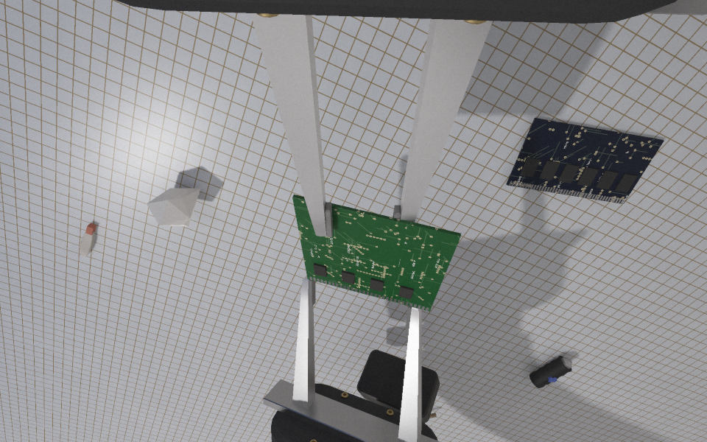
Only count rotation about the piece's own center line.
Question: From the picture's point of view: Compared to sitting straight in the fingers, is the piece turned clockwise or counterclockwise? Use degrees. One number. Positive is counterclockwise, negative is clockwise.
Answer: -13

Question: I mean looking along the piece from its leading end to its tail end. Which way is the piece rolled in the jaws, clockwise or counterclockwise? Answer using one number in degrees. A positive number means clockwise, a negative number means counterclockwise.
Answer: -13

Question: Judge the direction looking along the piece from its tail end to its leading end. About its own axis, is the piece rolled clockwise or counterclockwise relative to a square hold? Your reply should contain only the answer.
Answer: Clockwise
